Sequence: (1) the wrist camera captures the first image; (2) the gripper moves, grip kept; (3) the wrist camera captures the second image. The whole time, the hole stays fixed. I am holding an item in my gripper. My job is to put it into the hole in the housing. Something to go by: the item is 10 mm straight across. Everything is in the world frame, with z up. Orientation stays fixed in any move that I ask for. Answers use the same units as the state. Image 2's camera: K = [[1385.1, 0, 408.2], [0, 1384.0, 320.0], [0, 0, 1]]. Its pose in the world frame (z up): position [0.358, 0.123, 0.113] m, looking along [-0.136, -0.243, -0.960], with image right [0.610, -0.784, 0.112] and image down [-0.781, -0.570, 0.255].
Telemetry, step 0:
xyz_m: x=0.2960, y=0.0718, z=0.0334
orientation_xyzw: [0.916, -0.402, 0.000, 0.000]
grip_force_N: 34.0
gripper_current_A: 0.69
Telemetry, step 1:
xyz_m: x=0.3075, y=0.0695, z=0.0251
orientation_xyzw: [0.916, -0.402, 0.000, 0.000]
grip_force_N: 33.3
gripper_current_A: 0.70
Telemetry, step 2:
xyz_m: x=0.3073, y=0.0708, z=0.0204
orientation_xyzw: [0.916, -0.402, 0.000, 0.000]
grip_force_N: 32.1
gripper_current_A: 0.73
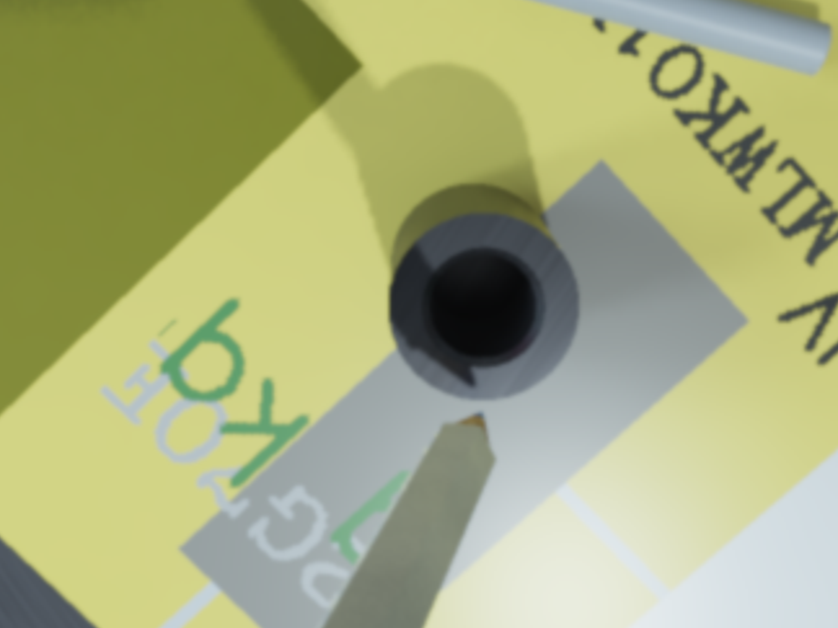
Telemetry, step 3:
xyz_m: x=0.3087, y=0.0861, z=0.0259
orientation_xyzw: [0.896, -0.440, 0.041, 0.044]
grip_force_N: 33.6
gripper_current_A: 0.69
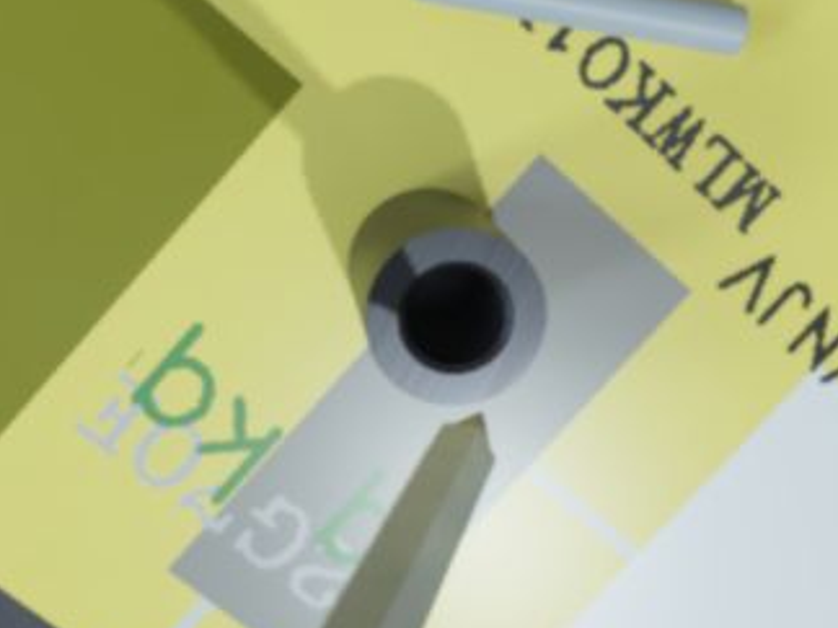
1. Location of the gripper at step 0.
x=0.2960, y=0.0718, z=0.0334
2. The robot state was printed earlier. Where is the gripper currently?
x=0.3087, y=0.0861, z=0.0259
